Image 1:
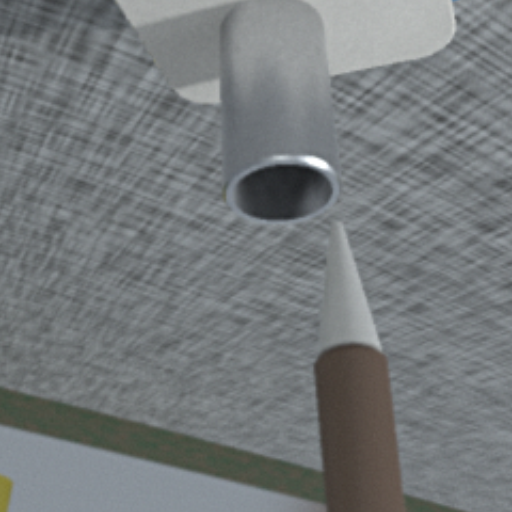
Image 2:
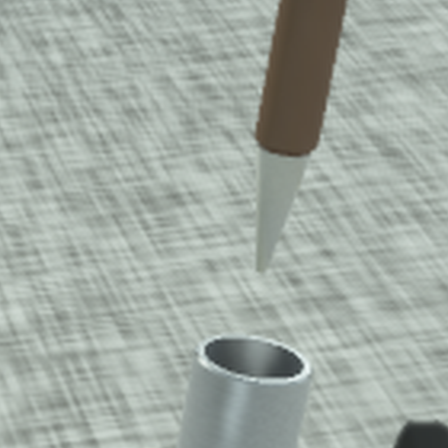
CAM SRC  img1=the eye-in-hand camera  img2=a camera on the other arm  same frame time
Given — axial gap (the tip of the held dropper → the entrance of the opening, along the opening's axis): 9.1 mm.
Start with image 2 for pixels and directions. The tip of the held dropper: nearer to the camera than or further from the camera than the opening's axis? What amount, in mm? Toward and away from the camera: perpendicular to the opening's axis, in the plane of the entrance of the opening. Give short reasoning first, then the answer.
Image 2: tip at (260, 271), opening at (253, 357)
Image 1: tip at (336, 224), opening at (282, 193)
Let g be the gap along the axis, d the offset away from image 2's camera, and s the offset to the right in image 2
s ≈ -1.2 mm
In image 2 it looks 11.5 mm out along the axis: 0.92 g + 0.39 d = 11.5
In image 1 it looks 6.0 mm across the axis (right is positive): 0.83 d + 0.55 s = 6.0
Solving: g = 9.1 mm, d = 8.0 mm
Answer: further, 8.0 mm
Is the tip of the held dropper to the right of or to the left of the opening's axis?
left
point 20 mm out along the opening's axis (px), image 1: (292, 329)
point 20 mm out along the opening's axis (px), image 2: (281, 216)
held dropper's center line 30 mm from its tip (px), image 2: (302, 55)
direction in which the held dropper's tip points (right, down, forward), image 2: [-0.07, 0.92, 0.39]
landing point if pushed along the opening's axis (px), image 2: (248, 333)
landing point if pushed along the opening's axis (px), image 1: (329, 165)
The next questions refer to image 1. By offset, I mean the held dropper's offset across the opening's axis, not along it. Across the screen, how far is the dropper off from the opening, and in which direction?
6.2 mm to the right
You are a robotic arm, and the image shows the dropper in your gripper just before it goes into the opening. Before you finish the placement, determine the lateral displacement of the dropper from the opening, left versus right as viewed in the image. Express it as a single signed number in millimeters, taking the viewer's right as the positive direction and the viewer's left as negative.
+6.2 mm
